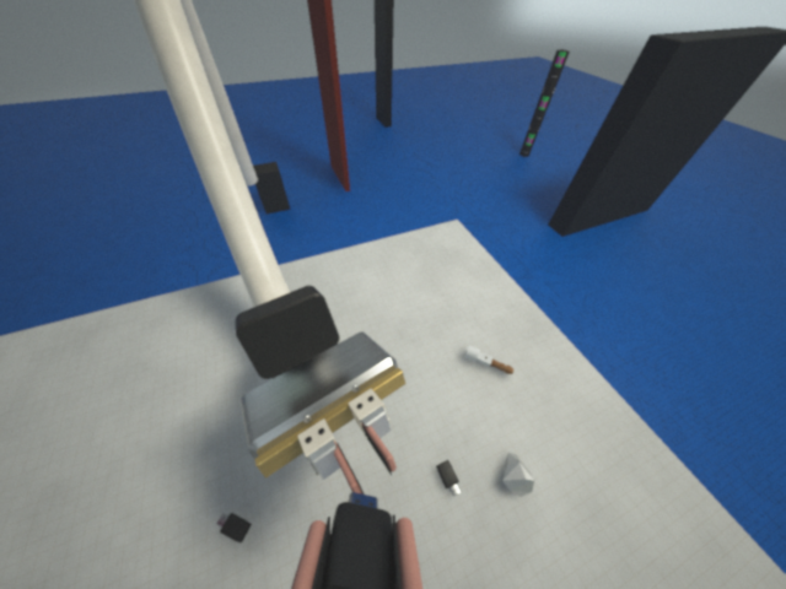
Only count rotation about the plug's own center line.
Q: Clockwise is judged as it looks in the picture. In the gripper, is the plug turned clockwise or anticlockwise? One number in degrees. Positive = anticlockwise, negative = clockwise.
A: -14

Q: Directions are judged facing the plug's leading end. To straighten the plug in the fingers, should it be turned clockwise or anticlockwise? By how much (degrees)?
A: Clockwise, 14 degrees

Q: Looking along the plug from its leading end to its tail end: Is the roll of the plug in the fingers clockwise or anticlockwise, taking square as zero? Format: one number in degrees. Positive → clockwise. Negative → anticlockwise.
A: -14

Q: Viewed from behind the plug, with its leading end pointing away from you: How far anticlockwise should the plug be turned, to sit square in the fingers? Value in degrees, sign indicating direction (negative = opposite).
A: 14
